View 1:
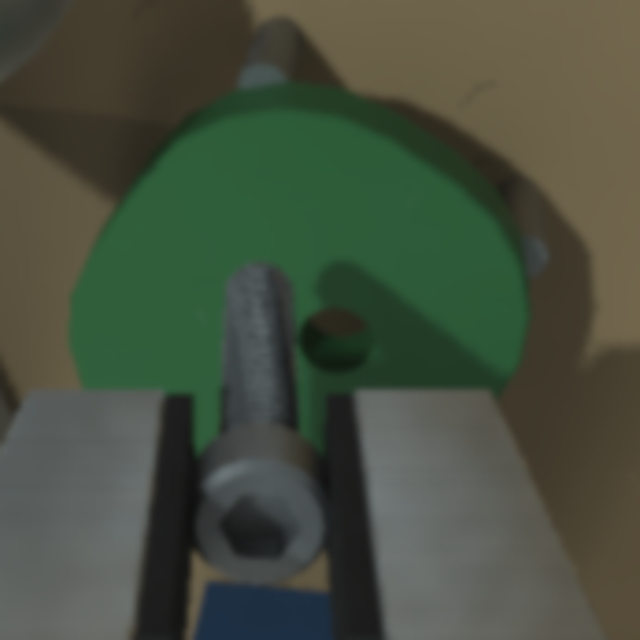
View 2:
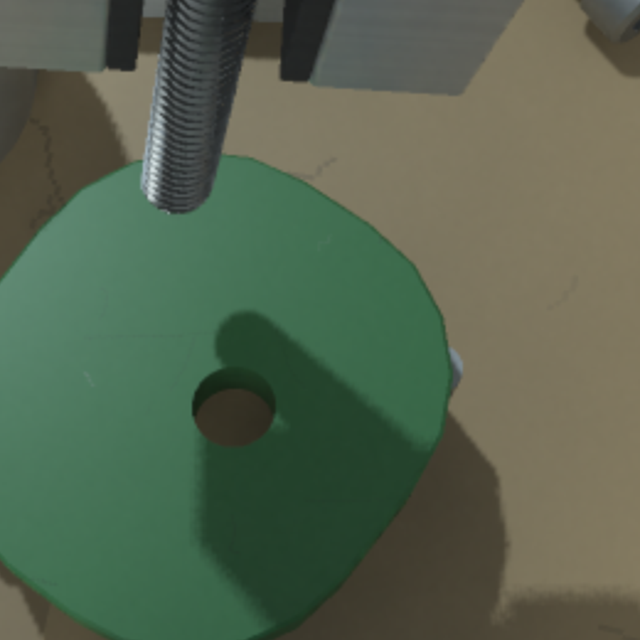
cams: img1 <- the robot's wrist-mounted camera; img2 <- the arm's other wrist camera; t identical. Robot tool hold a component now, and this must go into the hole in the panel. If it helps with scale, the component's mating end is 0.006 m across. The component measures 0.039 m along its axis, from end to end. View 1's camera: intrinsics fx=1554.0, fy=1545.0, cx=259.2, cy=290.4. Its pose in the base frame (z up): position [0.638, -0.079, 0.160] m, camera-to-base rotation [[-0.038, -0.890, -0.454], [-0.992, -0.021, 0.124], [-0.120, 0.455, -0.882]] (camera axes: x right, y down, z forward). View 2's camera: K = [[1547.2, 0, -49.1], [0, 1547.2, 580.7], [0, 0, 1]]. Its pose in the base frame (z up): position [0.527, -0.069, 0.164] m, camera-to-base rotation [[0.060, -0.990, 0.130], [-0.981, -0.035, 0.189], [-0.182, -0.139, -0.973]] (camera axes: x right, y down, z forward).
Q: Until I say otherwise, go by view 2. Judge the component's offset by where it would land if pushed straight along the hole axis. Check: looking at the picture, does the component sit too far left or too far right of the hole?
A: Too far left
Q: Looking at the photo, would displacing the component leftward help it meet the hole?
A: No
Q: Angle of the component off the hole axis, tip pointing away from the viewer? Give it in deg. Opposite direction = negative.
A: -3.8
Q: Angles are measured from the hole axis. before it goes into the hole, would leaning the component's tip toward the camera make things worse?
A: yes
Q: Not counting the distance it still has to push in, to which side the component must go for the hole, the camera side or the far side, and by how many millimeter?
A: To the camera side, 15 mm.
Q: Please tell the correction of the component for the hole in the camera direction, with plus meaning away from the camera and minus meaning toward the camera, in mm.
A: -15 mm
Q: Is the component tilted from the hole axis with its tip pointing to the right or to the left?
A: Left
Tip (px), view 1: [259, 291]
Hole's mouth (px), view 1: [335, 340]
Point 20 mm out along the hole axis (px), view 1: [318, 448]
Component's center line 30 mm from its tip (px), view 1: [259, 456]
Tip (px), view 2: [177, 183]
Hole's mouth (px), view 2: [233, 406]
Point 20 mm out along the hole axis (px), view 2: [232, 343]
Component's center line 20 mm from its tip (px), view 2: [202, 50]
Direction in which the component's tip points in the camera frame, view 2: [0.05, 0.21, 0.98]
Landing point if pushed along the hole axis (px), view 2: [184, 255]
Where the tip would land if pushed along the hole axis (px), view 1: [281, 210]
